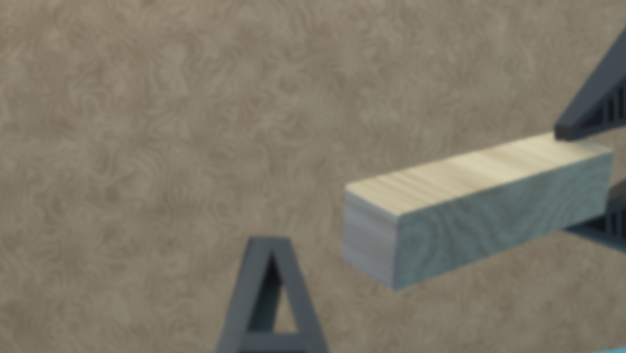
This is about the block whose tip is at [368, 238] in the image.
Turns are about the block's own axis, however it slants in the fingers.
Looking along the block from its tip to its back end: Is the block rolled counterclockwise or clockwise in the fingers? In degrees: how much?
Clockwise, 13°
